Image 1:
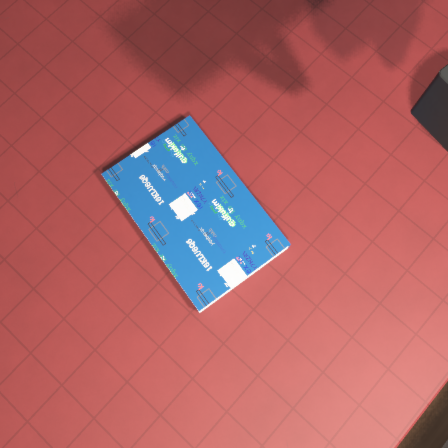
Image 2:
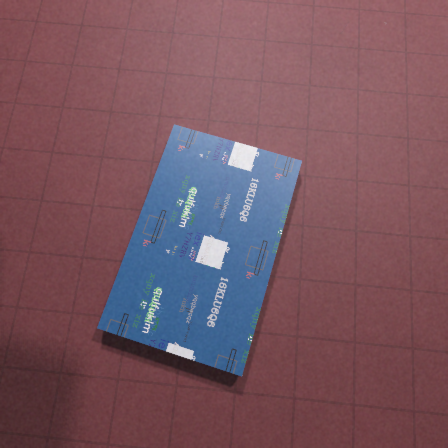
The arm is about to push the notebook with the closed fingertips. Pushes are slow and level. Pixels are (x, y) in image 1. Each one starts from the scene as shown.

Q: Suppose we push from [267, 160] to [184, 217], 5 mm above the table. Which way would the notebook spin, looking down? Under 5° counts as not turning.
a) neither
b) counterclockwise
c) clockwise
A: a

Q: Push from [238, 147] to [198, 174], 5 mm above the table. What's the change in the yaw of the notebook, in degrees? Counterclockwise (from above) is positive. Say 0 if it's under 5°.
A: 14

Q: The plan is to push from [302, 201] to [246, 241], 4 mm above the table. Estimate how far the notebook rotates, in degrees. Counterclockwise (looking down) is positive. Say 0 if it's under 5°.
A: -18
